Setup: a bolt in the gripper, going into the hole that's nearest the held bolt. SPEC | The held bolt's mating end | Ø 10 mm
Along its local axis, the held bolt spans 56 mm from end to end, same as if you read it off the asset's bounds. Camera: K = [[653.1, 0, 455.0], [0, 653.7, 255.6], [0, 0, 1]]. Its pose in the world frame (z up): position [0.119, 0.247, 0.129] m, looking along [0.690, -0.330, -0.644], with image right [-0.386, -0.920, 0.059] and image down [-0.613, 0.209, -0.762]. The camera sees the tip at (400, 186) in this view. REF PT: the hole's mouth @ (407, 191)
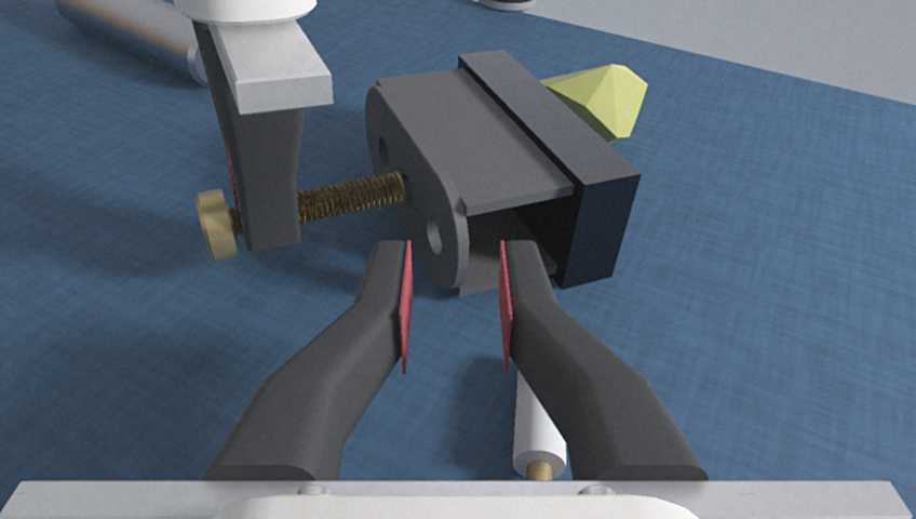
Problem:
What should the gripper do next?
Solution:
Move the bolt 2 mm down in the image and 3 mm farther from the camera. Then push it straight in.
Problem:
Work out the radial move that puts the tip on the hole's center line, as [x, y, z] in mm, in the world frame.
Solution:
[1.5, 0.0, -3.2]
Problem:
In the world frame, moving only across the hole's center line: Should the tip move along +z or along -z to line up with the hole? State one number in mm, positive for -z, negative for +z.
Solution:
3
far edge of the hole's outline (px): (402, 192)
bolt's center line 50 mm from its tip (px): (226, 223)
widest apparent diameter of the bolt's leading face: 33 px
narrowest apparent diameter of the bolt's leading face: 8 px
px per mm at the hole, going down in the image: 3.3
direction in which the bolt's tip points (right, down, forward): [0.92, -0.23, 0.31]
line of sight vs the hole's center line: 74°
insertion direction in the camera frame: [0.92, -0.21, 0.33]
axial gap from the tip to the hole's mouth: 3 mm
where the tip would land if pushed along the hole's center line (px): (408, 185)
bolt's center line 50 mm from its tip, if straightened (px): (225, 219)
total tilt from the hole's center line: 2°
